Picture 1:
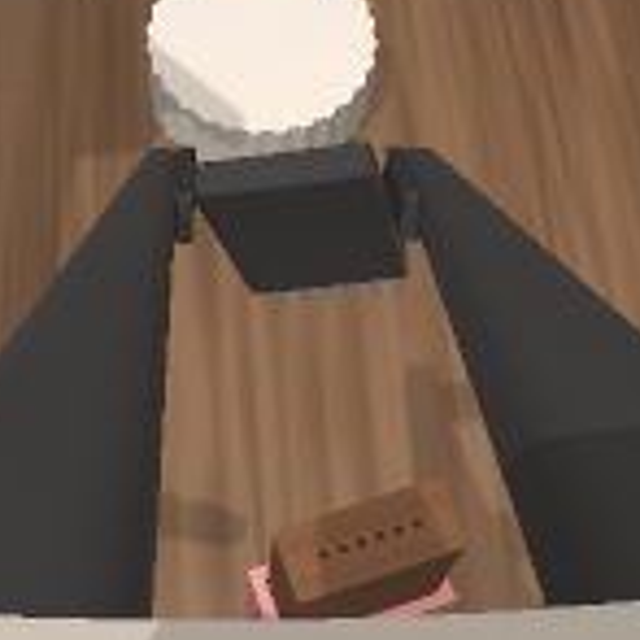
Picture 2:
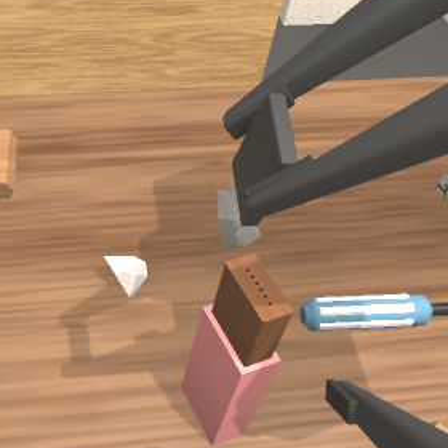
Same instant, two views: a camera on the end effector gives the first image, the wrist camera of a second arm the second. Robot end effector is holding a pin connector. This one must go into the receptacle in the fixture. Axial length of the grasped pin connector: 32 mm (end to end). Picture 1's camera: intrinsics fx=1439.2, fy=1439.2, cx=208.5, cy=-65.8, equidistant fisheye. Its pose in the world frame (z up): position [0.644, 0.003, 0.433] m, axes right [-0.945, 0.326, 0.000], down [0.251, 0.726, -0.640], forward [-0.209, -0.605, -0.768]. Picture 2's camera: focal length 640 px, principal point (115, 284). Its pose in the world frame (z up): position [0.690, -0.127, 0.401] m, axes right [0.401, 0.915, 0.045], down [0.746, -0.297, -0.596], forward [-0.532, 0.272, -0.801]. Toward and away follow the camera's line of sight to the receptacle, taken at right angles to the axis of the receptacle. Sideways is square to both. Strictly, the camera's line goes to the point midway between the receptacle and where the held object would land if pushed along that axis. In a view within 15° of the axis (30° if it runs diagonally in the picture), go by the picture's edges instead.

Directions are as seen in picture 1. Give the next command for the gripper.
Tilt the pin connector's top 13 degrees to the right and 7 degrees away from the viewer, pivoting on its tip. Turn it 18 degrees anticlockwise, as seen from its top. Move the pin connector 11 mm to the right and 14 mm toward the viewer. Then push it straight in.
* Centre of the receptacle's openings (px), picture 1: (370, 539)
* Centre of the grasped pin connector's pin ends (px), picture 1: (341, 297)
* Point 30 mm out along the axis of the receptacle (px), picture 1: (398, 465)
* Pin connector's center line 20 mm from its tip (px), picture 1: (306, 222)
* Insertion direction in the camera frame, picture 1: [0.00, 0.64, 0.77]
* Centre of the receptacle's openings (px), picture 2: (258, 286)
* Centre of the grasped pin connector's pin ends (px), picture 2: (233, 210)
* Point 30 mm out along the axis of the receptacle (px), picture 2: (285, 215)
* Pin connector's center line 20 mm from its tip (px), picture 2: (262, 162)
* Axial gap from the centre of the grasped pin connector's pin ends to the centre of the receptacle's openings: 39 mm
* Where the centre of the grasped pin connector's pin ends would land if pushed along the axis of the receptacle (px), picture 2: (207, 306)
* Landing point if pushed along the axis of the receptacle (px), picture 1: (317, 423)
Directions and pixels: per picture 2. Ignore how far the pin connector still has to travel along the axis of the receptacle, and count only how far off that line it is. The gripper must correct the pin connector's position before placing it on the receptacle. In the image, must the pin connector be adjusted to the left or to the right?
To the right
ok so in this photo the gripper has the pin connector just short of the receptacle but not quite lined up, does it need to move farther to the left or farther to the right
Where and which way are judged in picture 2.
farther to the right
